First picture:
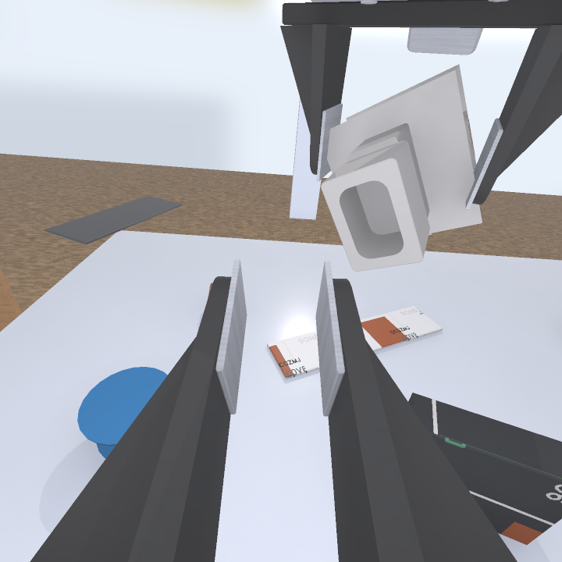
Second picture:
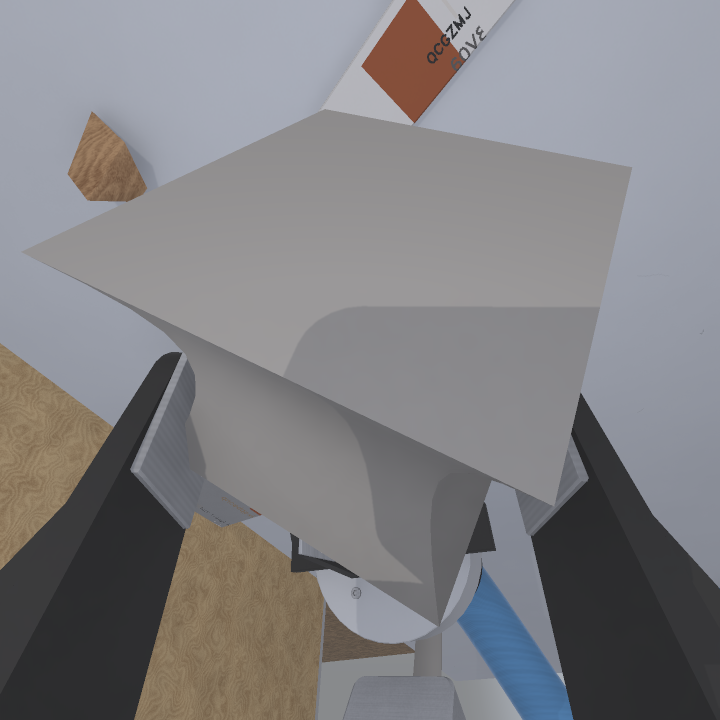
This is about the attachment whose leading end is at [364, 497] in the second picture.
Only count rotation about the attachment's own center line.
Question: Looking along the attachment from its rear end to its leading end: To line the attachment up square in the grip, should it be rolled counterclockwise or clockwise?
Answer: Counterclockwise
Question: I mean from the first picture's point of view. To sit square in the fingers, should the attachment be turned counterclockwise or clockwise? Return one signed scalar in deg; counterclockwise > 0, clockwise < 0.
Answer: -29
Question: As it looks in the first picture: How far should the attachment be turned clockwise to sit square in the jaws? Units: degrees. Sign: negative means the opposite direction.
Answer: 29
